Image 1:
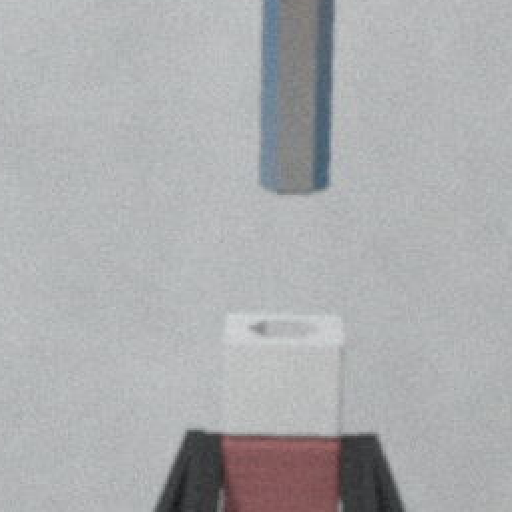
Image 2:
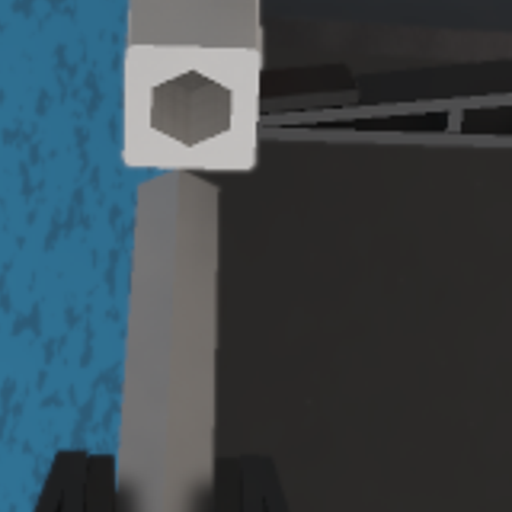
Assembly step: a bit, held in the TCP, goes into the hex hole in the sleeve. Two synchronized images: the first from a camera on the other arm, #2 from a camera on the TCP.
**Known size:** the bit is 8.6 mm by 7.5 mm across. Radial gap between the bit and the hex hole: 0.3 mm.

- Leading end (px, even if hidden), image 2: (177, 201)
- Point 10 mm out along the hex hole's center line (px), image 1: (285, 250)
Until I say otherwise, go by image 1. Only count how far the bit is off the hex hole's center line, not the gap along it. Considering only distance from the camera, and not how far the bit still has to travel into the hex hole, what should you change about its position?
Move it closer to the camera
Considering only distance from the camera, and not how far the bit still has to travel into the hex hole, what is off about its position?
It is too far from the camera
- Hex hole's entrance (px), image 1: (284, 329)
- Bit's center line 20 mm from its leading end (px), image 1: (298, 23)
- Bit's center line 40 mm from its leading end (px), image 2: (164, 499)
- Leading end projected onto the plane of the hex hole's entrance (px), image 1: (291, 326)
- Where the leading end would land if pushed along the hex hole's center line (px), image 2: (181, 101)
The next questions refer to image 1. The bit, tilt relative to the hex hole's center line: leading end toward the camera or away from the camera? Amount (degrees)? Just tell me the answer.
0°
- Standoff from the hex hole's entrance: 17.3 mm
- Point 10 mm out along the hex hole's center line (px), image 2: (189, 165)
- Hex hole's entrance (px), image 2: (191, 108)
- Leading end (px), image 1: (294, 190)
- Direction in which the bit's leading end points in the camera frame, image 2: [0.03, -0.60, 0.80]
